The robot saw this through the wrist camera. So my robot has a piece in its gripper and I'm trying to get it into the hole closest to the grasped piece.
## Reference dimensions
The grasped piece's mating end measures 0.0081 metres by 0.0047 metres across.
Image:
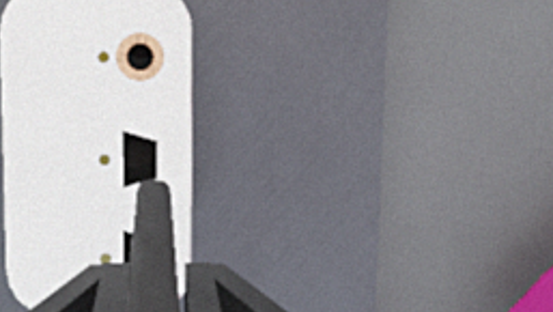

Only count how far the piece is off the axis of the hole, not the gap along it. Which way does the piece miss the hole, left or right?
right
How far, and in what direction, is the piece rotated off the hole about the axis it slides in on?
5 degrees counterclockwise
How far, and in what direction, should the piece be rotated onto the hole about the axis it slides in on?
5 degrees clockwise
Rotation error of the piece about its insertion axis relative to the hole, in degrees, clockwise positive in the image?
-5
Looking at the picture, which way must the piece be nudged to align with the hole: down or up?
Up
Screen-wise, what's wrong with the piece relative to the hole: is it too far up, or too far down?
It's too far down on the screen.
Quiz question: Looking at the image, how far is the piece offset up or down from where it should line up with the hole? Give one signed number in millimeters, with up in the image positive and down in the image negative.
-5 mm
